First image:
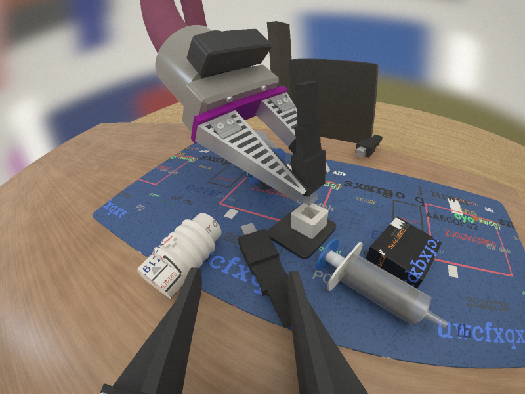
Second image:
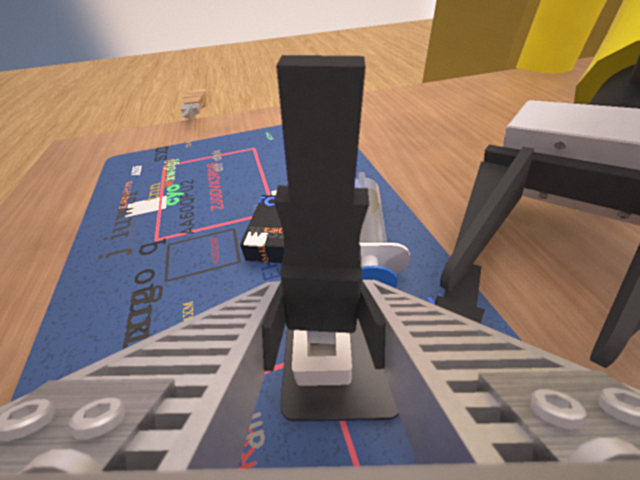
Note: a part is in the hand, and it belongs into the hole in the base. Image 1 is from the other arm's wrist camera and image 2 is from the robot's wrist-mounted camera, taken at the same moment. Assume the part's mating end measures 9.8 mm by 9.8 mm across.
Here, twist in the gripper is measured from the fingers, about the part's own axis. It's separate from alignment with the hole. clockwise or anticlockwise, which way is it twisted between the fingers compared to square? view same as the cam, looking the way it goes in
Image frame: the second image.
clockwise
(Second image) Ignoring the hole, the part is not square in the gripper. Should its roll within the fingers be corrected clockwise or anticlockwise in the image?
Anticlockwise
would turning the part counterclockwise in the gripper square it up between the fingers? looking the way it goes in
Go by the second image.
yes
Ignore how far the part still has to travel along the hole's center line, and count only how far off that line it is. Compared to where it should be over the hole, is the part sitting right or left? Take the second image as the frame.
right
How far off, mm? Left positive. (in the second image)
-0.6 mm
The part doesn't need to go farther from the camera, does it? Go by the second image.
Yes, it does.
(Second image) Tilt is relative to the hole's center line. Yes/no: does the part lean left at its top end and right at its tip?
no
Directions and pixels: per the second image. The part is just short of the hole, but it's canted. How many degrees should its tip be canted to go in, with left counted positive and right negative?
-3.0°
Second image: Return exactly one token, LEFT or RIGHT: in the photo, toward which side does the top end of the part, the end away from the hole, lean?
RIGHT
